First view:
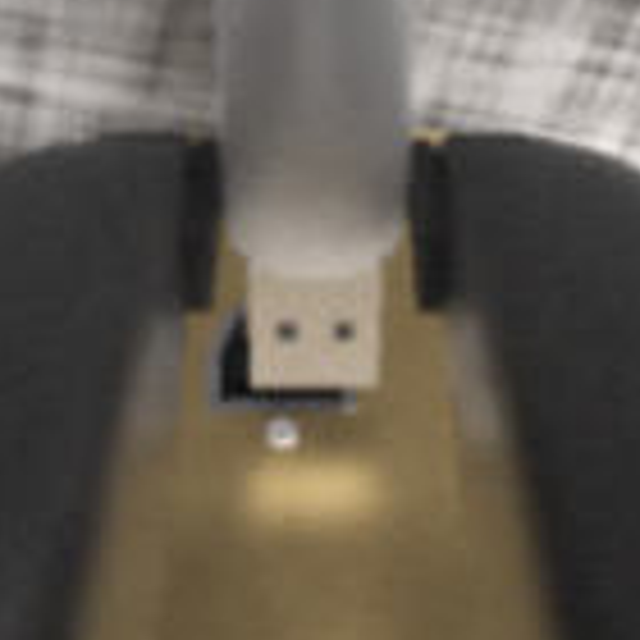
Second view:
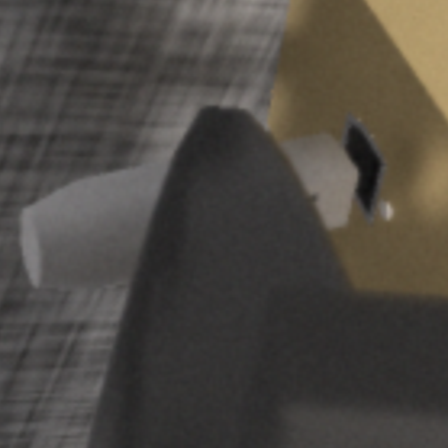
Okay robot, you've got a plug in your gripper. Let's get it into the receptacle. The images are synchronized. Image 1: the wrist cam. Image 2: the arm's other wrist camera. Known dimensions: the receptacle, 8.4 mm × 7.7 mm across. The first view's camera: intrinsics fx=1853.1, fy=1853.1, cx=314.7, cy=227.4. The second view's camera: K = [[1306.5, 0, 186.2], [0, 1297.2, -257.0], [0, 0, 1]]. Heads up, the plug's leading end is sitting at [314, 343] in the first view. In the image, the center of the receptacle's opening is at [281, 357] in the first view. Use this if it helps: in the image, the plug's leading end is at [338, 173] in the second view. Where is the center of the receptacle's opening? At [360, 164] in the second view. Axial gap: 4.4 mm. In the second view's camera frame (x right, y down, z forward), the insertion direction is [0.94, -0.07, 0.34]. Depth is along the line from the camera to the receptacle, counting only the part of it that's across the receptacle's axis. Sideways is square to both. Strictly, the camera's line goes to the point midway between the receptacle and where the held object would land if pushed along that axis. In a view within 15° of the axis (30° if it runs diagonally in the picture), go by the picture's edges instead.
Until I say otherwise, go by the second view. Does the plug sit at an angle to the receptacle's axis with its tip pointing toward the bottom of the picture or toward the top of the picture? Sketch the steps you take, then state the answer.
Tip at [338, 173]
30 mm back along its center line: [78, 236]
If it were straight, that would be at [74, 225]
The difference has a component of 11.6 px toward the bottom of the picture
At about 10.36 px/mm, that's 11.6 / 10.36 = 1.1 mm
Its back end leans asin(1.1 / 30) = 2° that way, so its tip points toward the top of the picture
=> up
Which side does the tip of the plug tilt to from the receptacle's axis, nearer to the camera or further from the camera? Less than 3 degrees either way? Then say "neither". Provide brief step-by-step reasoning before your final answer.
Tip at [338, 173]
30 mm back along its center line: [78, 236]
If it were straight, that would be at [74, 225]
The difference has a component of 2.1 px nearer to the camera
At about 2.15 px/mm, that's 2.1 / 2.15 = 1.0 mm
Its back end leans asin(1.0 / 30) = 2° that way, so its tip points further from the camera
=> neither
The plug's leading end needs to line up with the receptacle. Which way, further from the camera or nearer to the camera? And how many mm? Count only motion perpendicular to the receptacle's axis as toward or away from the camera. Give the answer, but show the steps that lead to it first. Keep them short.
The second view: tip at [338, 173], receptacle at [360, 164]
The first view: tip at [314, 343], receptacle at [281, 357]
Let g be the gap along the axis, d the offset away from the second view's camera, and s the offset downward in the second view
s ≈ 0.6 mm
In the second view it looks 2.6 mm out along the axis: 0.91 g + 0.42 d = 2.6
In the first view it looks 2.2 mm across the axis (right is positive): -0.76 d - 0.65 s = 2.2
Solving: g = 4.4 mm, d = -3.4 mm
=> 3.4 mm further
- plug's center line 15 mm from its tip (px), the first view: [315, 186]
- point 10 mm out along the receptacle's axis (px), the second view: [279, 179]
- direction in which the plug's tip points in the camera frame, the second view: [0.92, -0.09, 0.38]
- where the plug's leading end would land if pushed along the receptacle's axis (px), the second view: [374, 166]
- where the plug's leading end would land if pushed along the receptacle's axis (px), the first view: [314, 386]
